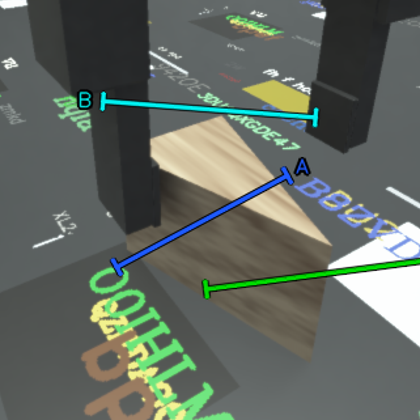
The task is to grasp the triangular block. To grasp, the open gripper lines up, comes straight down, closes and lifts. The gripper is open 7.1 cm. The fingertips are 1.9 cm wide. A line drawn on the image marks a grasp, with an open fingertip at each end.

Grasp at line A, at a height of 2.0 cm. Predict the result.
It's held firmly, and lifts cleanly.
